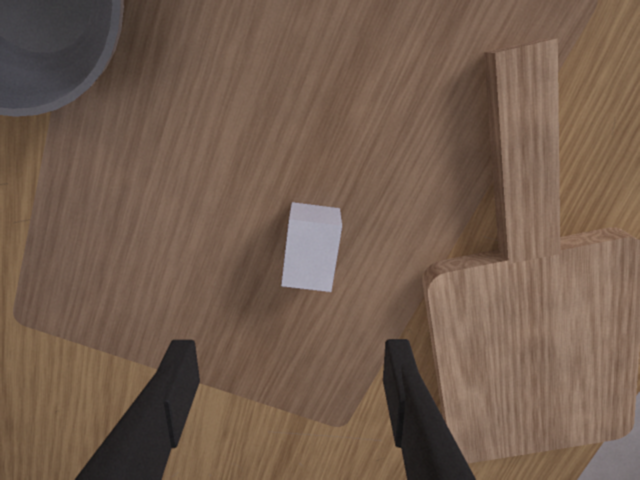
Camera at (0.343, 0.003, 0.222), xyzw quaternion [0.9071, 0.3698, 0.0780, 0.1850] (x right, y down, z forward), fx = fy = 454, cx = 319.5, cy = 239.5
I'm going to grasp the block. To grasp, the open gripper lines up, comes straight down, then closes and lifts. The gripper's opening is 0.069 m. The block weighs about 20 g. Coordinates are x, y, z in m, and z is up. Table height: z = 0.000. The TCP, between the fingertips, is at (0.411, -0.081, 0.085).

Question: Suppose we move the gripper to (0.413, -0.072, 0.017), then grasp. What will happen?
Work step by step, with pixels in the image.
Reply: Open fingertips: (243, 267) and (380, 267)
Their height above the table: 0.017 m
Way in: clear.
The fingers overlap it by 0.007 m from their tips.
Width at the pads: 0.026 m
Once gripped, the pads press on it head-on.
Weight: about 20 g
Center of mass: (311, 246), 0.010 m horizontally from the middle of where it's gripped
The pads can hold that.
Answer: It's held firmly, and lifts cleanly.

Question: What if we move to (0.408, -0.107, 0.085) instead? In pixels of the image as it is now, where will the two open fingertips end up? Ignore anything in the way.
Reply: (149, 396) and (327, 396)

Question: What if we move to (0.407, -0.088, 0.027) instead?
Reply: (210, 289) and (350, 289)
